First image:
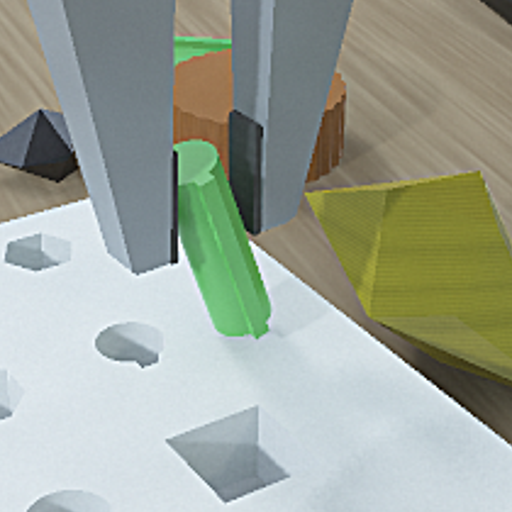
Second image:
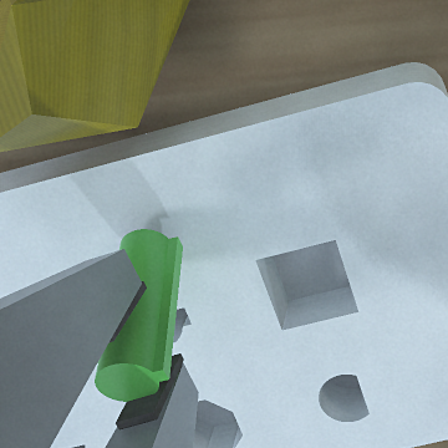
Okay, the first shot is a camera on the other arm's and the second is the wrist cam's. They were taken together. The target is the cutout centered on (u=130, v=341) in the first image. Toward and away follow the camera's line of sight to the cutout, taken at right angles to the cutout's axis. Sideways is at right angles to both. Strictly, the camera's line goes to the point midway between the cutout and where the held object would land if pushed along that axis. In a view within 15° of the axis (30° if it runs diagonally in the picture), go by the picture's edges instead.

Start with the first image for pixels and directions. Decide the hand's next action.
Tilt the grasped keyed piece's tail end 16° right and 11° away from the camera, pivoting on its tip. Twist it 3° counterclockwise, as seen from its tail end. Move the grasped keyed piece 17.8 mm left and 3.2 mm towards the camera. Then slide it straight in.
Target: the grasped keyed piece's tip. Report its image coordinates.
(241, 314)
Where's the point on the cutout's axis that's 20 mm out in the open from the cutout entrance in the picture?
(127, 233)
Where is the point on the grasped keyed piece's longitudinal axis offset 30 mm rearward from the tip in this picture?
(190, 175)
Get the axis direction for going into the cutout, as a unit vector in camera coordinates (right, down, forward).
[0.00, 0.86, 0.51]
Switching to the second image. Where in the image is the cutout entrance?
(154, 324)
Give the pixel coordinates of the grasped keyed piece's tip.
(147, 249)
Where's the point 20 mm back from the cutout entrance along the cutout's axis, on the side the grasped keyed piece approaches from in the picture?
(126, 377)
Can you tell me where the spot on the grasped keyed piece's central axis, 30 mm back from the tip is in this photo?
(129, 371)
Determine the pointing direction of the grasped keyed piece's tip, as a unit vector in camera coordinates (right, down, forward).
[-0.12, -0.71, 0.69]
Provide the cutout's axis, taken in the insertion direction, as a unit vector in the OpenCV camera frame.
[-0.02, -0.45, 0.89]
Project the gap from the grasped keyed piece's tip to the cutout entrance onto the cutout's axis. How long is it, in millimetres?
3.1 mm
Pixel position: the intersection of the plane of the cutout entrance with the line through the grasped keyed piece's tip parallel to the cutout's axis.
(151, 242)
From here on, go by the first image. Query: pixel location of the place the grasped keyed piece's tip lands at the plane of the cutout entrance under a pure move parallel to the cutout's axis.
(241, 330)
